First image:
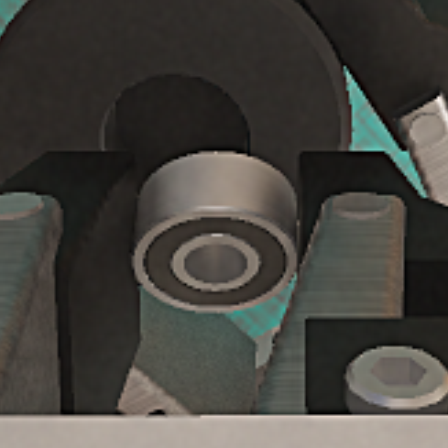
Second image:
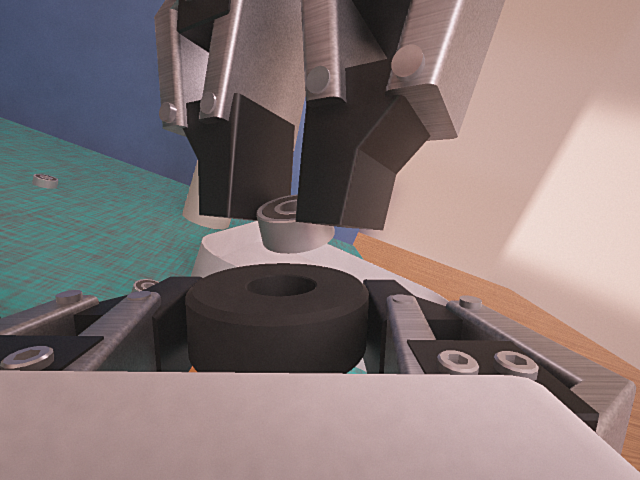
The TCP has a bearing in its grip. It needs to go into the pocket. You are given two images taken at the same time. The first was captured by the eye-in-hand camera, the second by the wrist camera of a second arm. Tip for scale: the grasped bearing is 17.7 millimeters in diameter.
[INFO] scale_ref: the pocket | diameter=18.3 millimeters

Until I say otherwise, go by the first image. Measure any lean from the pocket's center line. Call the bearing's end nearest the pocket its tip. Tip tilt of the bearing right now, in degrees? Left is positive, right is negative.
+6°

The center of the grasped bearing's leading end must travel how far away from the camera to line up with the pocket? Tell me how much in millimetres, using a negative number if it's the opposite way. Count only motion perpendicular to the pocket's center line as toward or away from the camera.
0

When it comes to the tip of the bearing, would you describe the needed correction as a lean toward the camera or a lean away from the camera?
Away
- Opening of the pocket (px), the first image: (175, 142)
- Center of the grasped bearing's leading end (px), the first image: (217, 207)
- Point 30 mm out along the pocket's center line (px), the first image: (136, 282)
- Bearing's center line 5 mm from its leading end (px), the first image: (216, 243)
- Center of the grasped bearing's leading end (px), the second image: (298, 235)
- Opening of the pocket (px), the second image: (281, 284)
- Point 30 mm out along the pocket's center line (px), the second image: (281, 168)
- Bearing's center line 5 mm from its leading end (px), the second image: (295, 216)
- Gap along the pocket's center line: 14 mm
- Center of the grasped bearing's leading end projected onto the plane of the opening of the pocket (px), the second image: (298, 289)
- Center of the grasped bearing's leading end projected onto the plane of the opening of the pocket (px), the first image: (226, 152)

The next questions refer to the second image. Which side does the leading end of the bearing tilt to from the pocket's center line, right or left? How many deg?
Right, 10 deg

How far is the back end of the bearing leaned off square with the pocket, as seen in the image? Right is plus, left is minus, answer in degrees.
-10°
